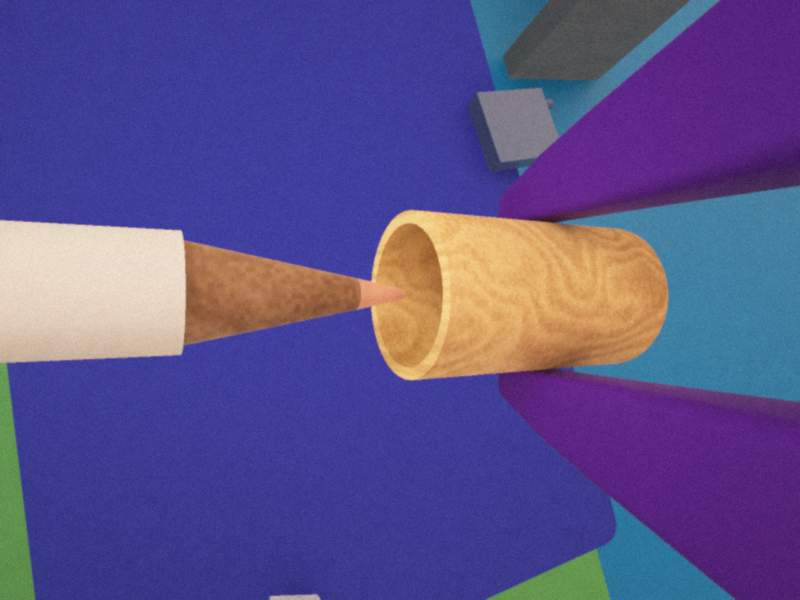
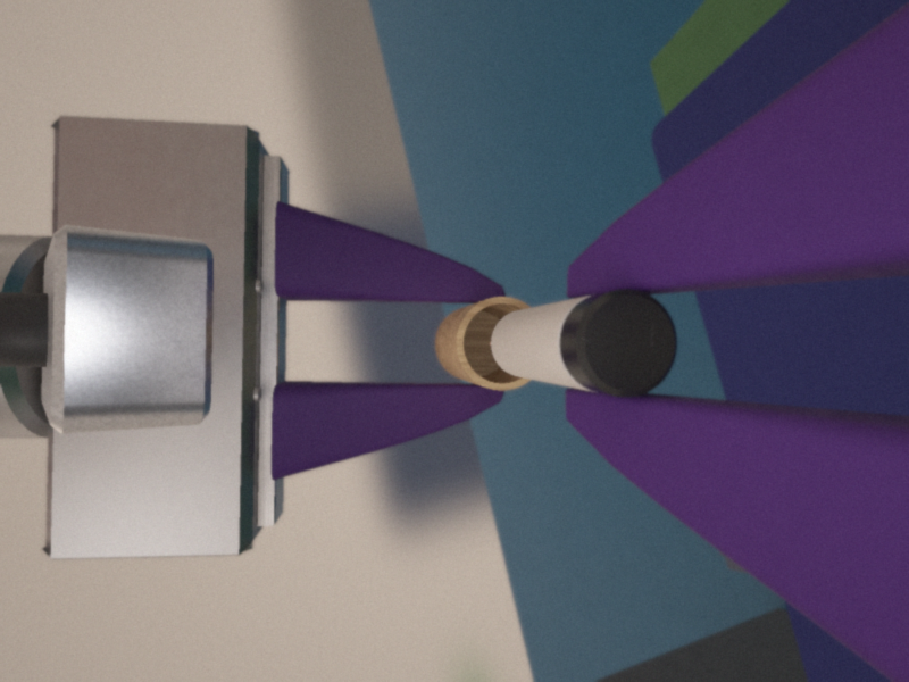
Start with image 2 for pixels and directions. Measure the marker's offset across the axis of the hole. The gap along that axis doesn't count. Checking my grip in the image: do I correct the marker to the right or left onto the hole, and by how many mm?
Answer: Right, 3.6 mm
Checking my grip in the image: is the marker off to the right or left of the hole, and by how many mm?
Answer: Left, 3.6 mm
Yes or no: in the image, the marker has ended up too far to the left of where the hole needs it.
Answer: Yes
